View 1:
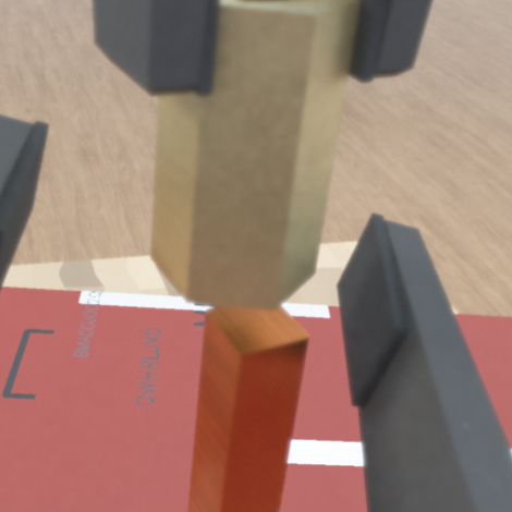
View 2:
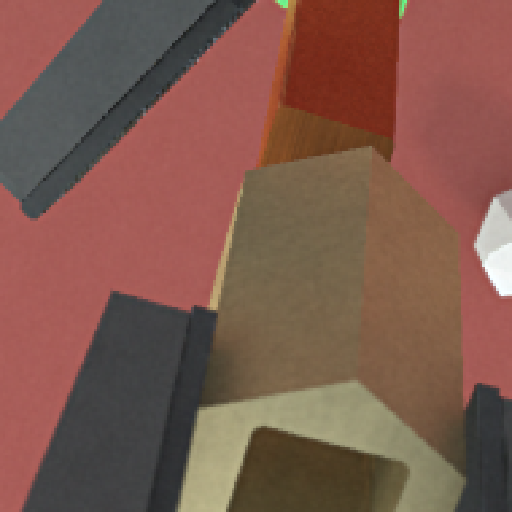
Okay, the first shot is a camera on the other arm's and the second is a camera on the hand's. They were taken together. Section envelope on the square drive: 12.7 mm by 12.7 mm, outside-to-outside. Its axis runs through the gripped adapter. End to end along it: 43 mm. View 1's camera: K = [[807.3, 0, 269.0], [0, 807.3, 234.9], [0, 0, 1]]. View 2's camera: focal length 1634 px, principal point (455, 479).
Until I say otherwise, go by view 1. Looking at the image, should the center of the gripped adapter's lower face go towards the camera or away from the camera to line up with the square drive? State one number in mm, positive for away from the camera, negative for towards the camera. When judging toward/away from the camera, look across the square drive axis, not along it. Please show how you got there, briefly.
View 1: leading end at (233, 267), square drive at (256, 323)
View 2: leading end at (336, 254), square drive at (321, 175)
Let g be the gap along the axis, d the offset away from view 1's camera, and s the offset to the right in view 1
s ≈ -4.7 mm
In view 1 it looks 8.0 mm out along the axis: 0.82 g + 0.57 d + 0.01 s = 8.0
In view 2 it looks 2.4 mm across the axis (right is positive): -0.67 d - 0.74 s = 2.4
Solving: g = 8.7 mm, d = 1.6 mm
=> -1.6
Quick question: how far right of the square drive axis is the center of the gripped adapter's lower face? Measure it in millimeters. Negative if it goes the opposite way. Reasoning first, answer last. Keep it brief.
Leading end at (233, 267), square drive at (256, 323)
Gap along the axis ≈ 8.7 mm
Pushed straight on, it lands at (228, 314)
Its miss has a component of 29.5 px left
Scale that way ≈ 6.27 px/mm
Offset = 29.5 / 6.27 = 4.7 mm
=> -4.7
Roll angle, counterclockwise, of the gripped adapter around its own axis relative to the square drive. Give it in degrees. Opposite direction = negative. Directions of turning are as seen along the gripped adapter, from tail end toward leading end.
+1
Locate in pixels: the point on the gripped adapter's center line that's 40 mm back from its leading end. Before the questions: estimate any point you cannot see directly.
(260, 9)
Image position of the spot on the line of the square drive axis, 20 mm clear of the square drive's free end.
(271, 211)
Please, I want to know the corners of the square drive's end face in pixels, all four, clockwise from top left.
(203, 309), (271, 294), (311, 336), (240, 355)
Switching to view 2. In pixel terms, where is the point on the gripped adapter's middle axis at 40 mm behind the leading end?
(314, 487)
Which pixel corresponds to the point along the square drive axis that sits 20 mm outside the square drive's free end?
(310, 268)
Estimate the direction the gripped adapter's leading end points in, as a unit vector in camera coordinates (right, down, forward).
[-0.01, -0.59, 0.81]
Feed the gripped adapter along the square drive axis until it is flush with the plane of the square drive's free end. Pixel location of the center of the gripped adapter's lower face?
(339, 215)
